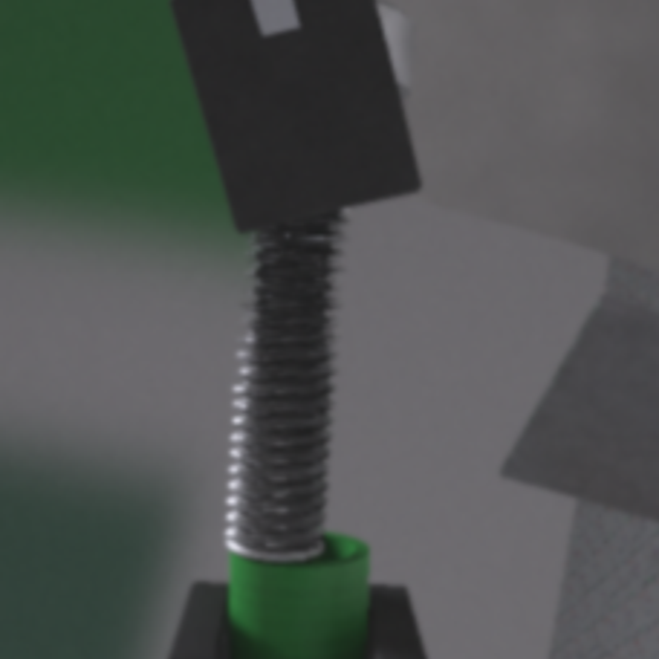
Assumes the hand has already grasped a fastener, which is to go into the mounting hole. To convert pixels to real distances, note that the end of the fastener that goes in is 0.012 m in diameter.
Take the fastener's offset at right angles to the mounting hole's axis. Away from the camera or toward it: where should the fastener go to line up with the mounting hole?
Away from it
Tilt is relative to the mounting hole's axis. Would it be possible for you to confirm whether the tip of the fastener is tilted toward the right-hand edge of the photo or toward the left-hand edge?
It is tilted toward the left-hand edge.
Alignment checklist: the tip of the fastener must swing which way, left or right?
right
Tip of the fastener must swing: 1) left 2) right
2
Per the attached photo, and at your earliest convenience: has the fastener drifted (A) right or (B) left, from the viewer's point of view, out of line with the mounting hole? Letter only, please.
B
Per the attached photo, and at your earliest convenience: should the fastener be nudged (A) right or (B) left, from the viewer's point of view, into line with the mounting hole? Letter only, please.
A
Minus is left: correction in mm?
3 mm
